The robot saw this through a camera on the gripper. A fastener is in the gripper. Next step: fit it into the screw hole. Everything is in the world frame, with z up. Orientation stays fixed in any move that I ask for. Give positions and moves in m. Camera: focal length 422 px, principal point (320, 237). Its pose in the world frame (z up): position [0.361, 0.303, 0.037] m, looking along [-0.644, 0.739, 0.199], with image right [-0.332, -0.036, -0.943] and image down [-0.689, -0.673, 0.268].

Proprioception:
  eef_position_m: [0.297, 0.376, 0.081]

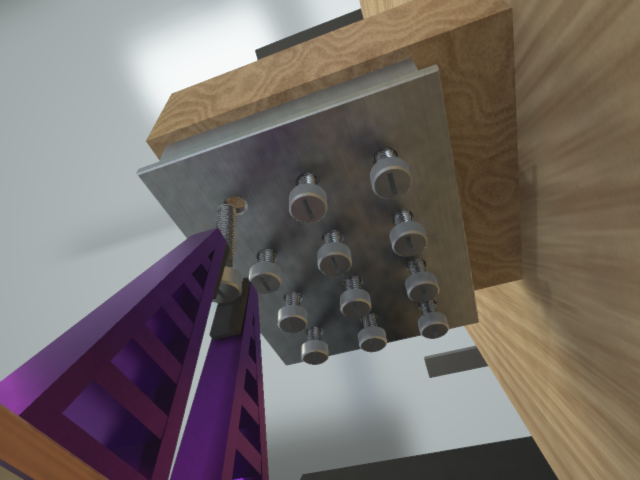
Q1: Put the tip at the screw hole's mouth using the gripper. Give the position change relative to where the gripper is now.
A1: [-0.001, 0.002, -0.002]
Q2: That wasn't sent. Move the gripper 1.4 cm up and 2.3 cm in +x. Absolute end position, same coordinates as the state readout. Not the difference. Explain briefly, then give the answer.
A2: Now at [0.297, 0.376, 0.081]
Move by [0.023, 0.000, 0.014]
x: 0.297 + 0.023 = 0.320
y: 0.376 + 0.000 = 0.376
z: 0.081 + 0.014 = 0.095
Answer: [0.320, 0.376, 0.095]
